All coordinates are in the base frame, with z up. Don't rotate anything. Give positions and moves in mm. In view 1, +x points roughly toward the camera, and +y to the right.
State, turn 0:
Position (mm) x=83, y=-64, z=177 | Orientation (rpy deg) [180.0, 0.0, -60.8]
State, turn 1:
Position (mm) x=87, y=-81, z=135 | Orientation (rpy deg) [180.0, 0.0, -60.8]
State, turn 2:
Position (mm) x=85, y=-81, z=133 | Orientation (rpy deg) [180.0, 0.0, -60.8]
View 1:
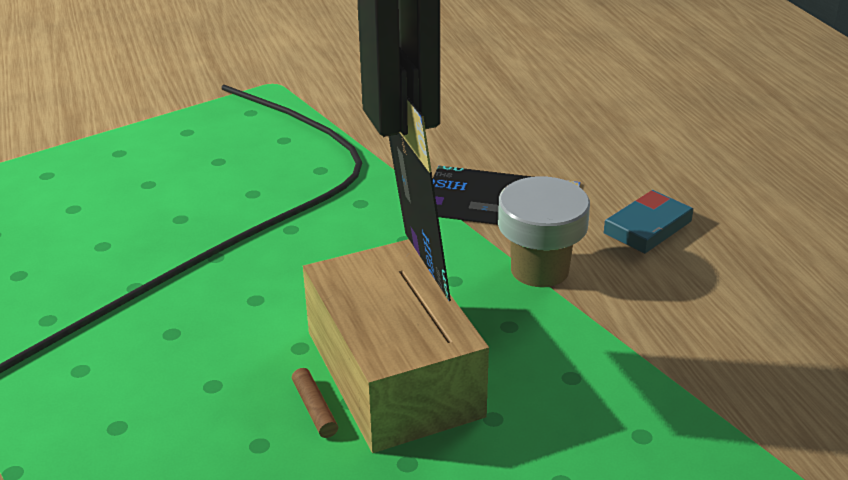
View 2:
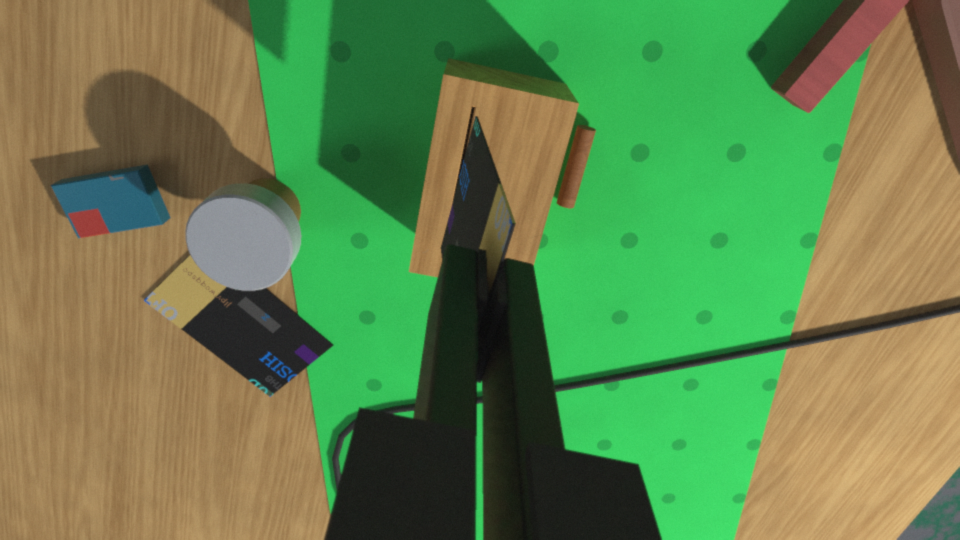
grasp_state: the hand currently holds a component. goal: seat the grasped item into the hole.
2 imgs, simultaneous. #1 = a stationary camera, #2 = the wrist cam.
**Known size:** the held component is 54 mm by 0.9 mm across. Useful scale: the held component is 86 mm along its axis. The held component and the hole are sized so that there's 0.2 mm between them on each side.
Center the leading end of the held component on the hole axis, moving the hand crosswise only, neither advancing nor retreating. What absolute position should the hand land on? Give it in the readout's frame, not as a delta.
x=83, y=-83, z=133

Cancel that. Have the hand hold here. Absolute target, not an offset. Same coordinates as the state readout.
x=85, y=-81, z=133

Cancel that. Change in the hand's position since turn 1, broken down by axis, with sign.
x=-2, y=0, z=-2

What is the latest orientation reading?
[180.0, 0.0, -60.8]
